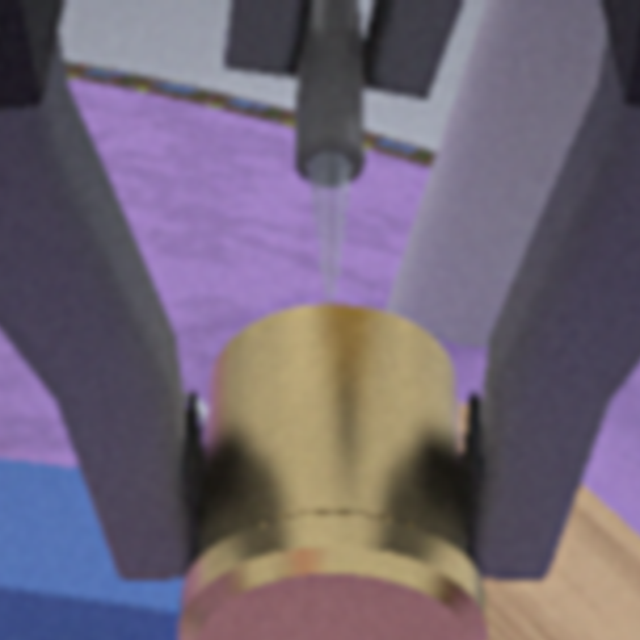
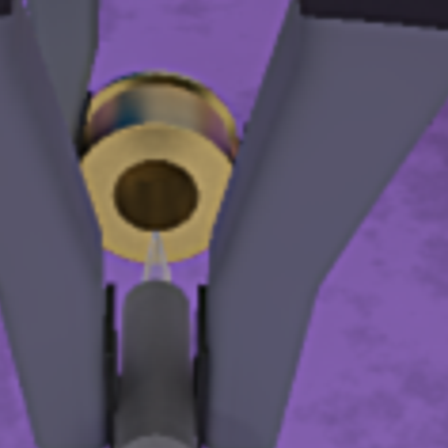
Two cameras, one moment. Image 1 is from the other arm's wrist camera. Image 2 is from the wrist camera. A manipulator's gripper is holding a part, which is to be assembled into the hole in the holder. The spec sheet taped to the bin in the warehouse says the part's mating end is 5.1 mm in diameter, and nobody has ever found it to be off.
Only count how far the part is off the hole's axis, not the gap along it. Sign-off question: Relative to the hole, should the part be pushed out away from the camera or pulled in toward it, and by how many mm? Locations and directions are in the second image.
In toward the camera, 1.3 mm
